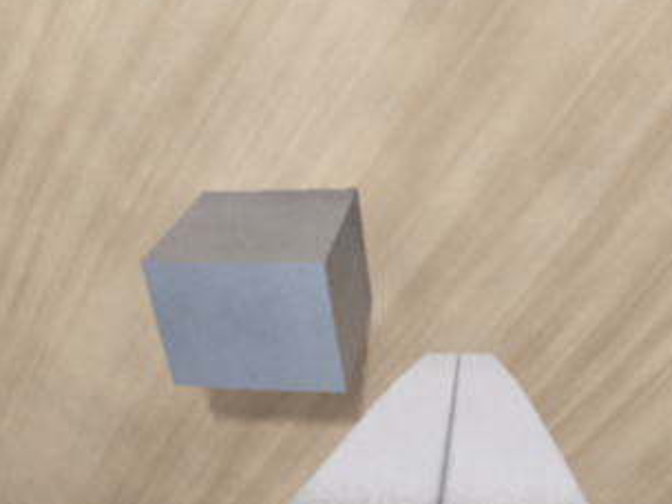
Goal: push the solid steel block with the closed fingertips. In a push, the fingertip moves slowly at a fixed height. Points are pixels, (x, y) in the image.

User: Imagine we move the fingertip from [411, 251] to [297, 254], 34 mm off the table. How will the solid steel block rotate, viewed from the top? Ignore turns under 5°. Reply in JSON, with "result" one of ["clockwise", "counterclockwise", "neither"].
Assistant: {"result": "counterclockwise"}
